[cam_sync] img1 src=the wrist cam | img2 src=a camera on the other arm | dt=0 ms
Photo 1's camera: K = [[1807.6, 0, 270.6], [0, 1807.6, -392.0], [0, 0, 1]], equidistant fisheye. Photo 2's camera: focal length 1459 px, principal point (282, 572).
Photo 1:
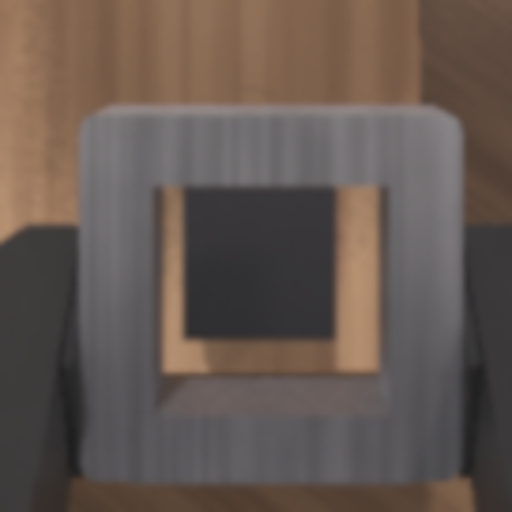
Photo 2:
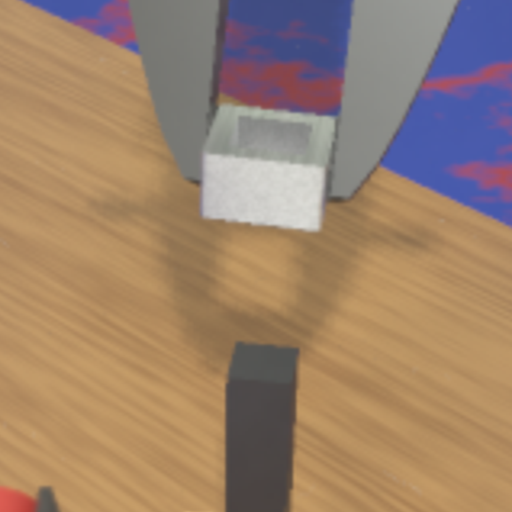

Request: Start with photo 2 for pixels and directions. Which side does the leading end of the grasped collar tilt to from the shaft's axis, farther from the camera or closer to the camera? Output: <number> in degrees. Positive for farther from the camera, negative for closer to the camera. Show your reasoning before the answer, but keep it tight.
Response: Leading end at (267, 198)
10 mm back along its center line: (270, 145)
If it were straight, that would be at (268, 146)
The difference has a component of 1.0 px farther from the camera
At about 2.6 px/mm, that's 1.0 / 2.6 = 0.4 mm
Its back end leans asin(0.4 / 10) = 2° that way, so its leading end points closer to the camera
So: -2

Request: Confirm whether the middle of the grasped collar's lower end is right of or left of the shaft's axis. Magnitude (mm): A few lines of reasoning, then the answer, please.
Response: Leading end at (267, 198), shaft at (263, 362)
Gap along the axis ≈ 37.2 mm
Pushed straight on, it lands at (262, 370)
Its miss has a component of 0.7 px left
Scale that way ≈ 5.05 px/mm
Offset = 0.7 / 5.05 = 0.1 mm
So: left, 0.1 mm

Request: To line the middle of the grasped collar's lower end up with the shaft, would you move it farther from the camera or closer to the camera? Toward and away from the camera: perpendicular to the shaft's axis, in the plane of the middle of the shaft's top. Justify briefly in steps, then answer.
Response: Leading end at (267, 198), shaft at (263, 362)
Gap along the axis ≈ 37.2 mm
Pushed straight on, it lands at (262, 370)
Its miss has a component of 8.0 px closer to the camera
Scale that way ≈ 2.87 px/mm
Offset = 8.0 / 2.87 = 2.8 mm
So: farther
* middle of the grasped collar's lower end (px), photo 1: (271, 274)
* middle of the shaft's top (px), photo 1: (260, 265)
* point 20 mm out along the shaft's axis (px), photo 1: (266, 289)
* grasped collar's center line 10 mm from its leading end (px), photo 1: (271, 297)
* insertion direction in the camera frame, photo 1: [-0.03, 0.27, 0.96]
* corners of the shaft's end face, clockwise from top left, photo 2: (236, 341), (299, 347), (291, 384), (226, 377)
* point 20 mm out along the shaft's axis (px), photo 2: (265, 274)
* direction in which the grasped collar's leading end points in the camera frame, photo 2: [-0.07, 0.76, 0.64]
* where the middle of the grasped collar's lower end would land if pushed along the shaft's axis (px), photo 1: (257, 232)

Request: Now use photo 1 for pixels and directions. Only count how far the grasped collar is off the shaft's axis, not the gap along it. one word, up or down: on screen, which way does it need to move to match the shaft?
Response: down

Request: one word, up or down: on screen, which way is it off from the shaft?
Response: up
